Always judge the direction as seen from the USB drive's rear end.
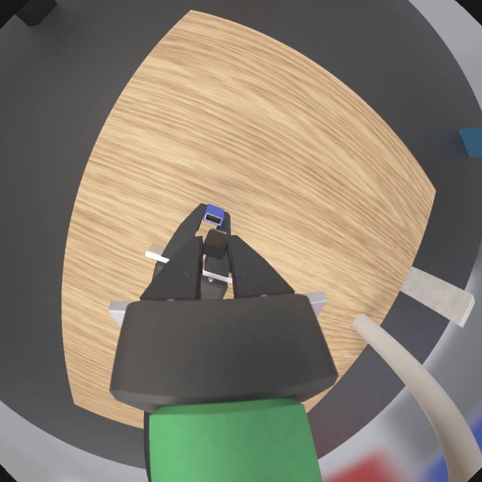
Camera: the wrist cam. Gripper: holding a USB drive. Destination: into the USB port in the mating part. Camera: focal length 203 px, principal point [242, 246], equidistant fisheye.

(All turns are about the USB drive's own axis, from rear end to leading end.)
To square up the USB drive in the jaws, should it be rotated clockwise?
no
